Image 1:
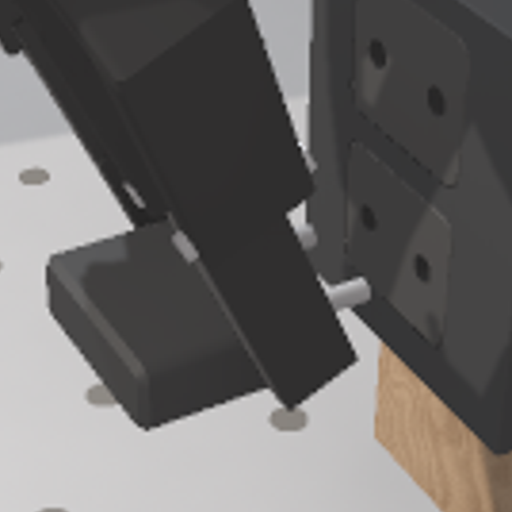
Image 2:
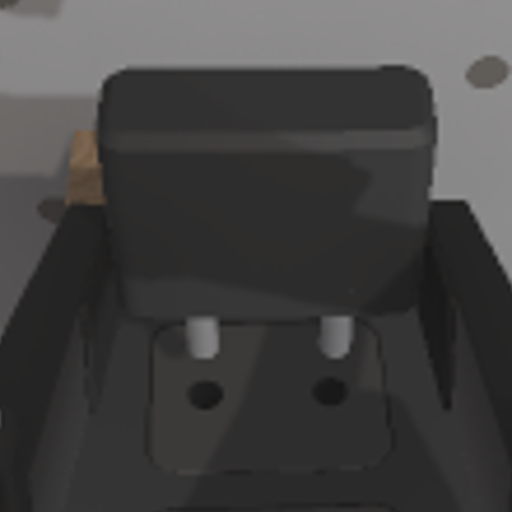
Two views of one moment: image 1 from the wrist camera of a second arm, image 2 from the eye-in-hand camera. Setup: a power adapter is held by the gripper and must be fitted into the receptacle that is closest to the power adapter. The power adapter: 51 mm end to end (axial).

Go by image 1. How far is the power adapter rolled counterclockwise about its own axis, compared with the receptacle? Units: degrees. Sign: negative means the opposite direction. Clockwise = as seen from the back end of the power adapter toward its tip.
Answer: -2

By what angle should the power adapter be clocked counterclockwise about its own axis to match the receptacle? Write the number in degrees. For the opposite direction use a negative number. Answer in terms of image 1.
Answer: +2

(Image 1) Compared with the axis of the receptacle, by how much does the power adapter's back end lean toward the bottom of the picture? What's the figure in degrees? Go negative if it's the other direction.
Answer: +1

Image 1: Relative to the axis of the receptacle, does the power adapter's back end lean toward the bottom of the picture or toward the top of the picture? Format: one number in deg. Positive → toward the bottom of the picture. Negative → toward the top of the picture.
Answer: +1

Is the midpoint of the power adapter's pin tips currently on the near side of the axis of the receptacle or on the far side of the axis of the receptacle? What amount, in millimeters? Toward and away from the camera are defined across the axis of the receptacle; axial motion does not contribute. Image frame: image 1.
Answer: 0.0 mm
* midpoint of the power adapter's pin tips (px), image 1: (338, 261)
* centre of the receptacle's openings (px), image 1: (394, 243)
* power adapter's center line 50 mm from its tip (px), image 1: (96, 341)
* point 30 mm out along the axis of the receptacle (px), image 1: (254, 288)
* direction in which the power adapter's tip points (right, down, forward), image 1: [0.88, -0.31, 0.35]
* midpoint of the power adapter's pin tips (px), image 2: (269, 349)
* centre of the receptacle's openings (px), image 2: (267, 393)
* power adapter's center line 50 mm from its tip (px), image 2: (266, 106)
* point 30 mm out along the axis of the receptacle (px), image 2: (270, 275)
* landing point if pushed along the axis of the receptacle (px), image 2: (268, 393)
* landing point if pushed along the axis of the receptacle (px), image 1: (394, 243)
